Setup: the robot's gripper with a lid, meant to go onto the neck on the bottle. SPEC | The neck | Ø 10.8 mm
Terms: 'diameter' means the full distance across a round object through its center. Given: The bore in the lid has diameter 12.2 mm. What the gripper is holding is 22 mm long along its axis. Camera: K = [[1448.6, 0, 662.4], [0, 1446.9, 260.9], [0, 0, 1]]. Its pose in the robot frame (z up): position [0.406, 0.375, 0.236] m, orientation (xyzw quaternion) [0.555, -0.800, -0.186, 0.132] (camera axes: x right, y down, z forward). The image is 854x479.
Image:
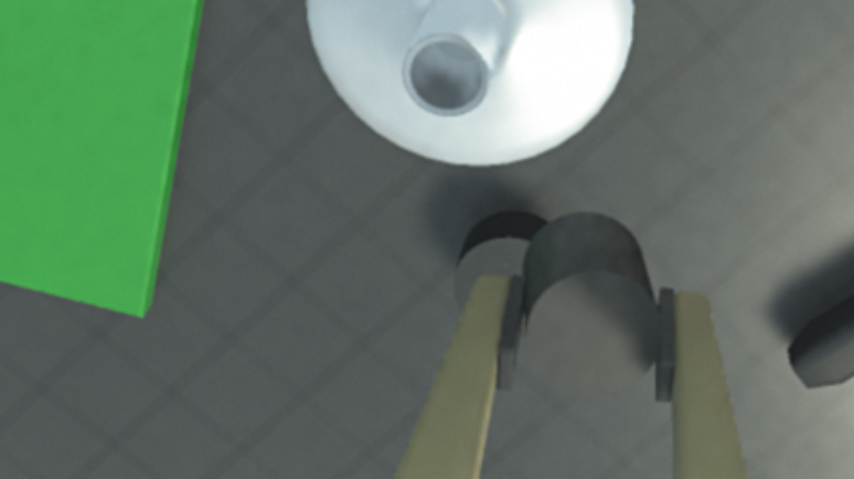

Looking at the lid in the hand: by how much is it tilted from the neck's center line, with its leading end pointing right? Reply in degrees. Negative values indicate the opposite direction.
-4

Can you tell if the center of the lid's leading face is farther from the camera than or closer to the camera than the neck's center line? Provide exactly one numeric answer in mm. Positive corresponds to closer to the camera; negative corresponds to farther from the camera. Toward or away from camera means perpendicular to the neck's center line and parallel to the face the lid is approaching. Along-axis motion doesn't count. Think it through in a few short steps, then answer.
Leading end at (583, 268), neck at (446, 75)
Gap along the axis ≈ 4.2 mm
Pushed straight on, it lands at (585, 254)
Its miss has a component of 143.3 px farther from the camera
Scale that way ≈ 7.28 px/mm
Offset = 143.3 / 7.28 = 19.7 mm
Final answer: -19.7

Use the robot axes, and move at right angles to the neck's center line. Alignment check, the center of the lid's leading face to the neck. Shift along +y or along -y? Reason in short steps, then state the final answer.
Move right ≈ -21.8 mm, along [-0.57, -0.82, 0.00]
Move farther from the camera ≈ -19.7 mm, along [-0.82, 0.57, 0.00]
y: -21.8 × -0.82 + -19.7 × 0.57 = 6.6 mm
Final answer: +y

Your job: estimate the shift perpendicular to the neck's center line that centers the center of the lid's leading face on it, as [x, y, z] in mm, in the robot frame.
[28.6, 6.9, 0.0]

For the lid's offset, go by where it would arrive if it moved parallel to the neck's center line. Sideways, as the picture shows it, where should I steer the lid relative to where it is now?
Further left

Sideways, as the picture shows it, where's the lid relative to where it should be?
Too far right

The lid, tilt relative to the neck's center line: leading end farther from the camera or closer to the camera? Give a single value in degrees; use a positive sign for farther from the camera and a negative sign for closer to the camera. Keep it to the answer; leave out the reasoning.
+7

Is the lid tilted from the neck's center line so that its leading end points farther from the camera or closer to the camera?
farther

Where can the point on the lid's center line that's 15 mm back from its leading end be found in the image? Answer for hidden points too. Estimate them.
(591, 313)

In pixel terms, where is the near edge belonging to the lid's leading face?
(596, 212)

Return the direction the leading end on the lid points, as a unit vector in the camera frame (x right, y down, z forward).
[-0.11, -0.35, 0.93]

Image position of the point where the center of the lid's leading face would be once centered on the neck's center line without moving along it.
(441, 87)

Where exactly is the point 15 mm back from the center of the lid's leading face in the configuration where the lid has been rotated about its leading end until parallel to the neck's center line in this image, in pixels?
(578, 325)
